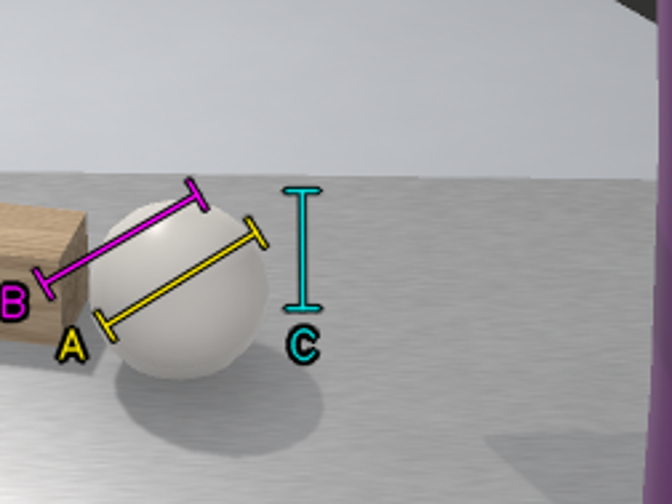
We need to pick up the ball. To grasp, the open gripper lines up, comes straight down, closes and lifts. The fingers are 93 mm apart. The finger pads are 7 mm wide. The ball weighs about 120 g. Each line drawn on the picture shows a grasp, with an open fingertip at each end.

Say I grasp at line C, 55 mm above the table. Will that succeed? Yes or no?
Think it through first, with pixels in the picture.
Open fingertips: [302, 308] and [302, 190]
Way in: clear.
Between the pads: nothing. They close 16 mm to the side of it.
Answer: No
